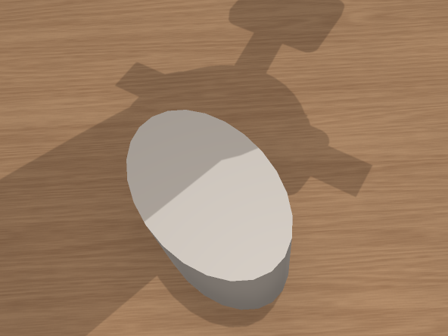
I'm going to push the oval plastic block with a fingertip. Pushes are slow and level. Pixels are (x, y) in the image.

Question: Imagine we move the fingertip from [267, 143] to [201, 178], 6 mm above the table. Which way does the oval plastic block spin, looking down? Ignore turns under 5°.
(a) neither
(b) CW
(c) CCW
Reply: c
